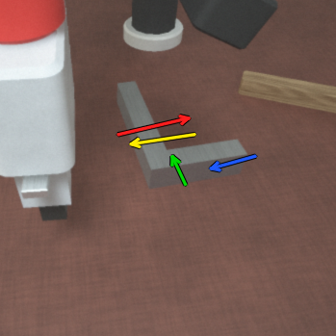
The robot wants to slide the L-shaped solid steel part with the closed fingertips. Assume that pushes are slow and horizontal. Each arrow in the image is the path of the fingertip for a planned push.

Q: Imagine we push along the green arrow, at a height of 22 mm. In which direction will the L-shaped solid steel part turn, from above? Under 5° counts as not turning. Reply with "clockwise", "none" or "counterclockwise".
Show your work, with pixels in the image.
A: The push goes from (185, 184) to (172, 156).
In the image, it goes mostly up.
The center of mass is at (161, 139). Projected to the push's height, it's at (161, 134).
The push's line passes through the center of mass.
Pushing up, through the center of mass, slides it with almost no turn.
Answer: none
